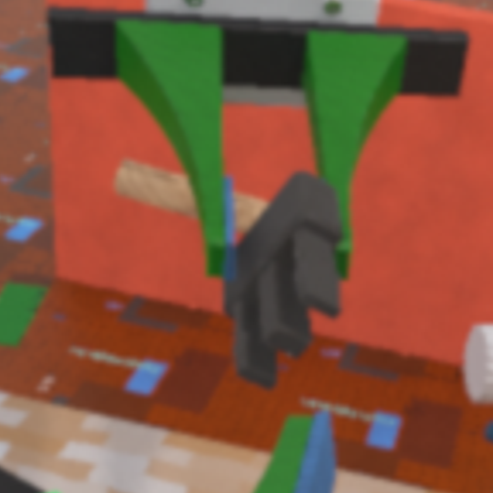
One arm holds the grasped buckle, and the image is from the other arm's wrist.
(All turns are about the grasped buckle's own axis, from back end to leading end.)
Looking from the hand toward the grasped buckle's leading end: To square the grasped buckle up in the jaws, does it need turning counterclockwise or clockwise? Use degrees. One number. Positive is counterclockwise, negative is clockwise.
-31

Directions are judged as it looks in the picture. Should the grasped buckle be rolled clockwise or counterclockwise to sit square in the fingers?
Counterclockwise

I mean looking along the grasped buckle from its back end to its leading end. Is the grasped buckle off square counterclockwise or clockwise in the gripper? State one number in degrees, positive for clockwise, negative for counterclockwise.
-31
